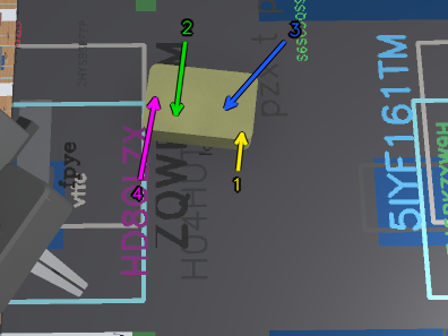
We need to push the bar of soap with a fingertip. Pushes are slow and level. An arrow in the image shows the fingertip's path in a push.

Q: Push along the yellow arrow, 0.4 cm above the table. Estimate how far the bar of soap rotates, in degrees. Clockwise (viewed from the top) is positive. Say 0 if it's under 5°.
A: -24
